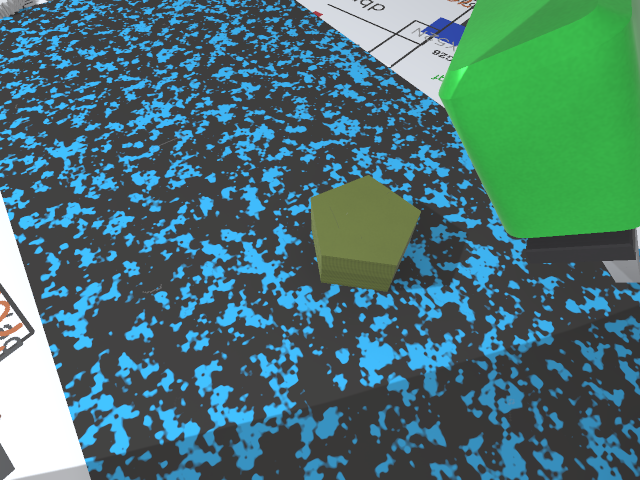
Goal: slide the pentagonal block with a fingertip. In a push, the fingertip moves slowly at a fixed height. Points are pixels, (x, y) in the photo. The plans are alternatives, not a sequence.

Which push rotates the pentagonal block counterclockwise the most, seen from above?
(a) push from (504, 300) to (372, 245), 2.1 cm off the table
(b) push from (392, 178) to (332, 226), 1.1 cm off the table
(b)
